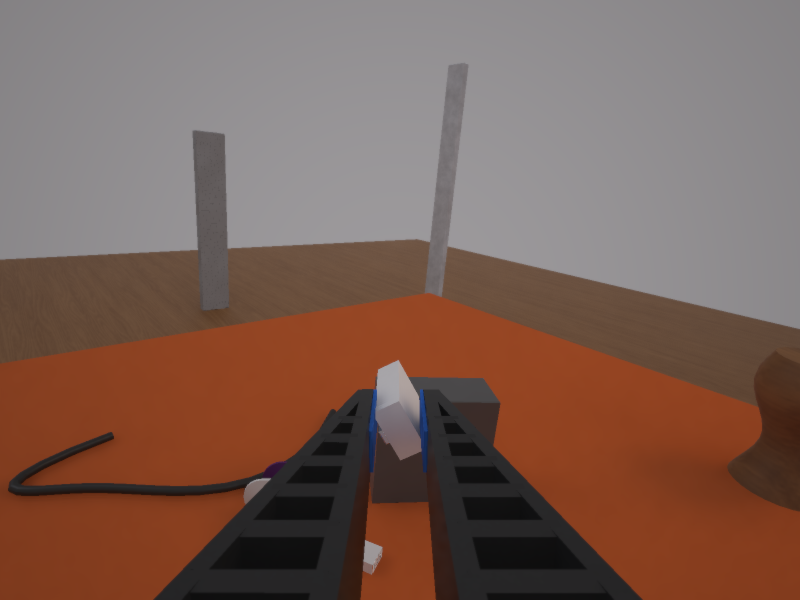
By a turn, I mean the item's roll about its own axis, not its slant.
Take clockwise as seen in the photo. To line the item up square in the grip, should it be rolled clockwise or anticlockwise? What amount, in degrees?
clockwise, 27 degrees

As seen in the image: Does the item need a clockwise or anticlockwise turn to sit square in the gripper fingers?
clockwise
